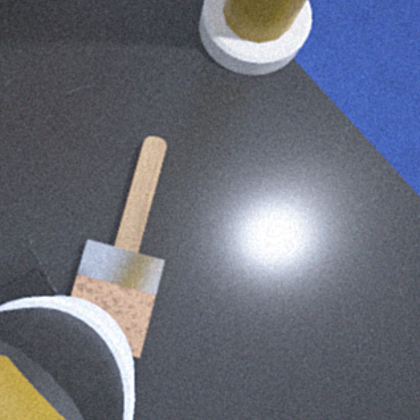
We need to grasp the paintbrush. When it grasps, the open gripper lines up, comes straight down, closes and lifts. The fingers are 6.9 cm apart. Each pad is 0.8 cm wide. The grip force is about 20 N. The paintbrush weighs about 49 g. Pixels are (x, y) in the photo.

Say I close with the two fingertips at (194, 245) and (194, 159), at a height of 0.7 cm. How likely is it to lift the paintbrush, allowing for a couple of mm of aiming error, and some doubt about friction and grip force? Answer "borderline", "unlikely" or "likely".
unlikely
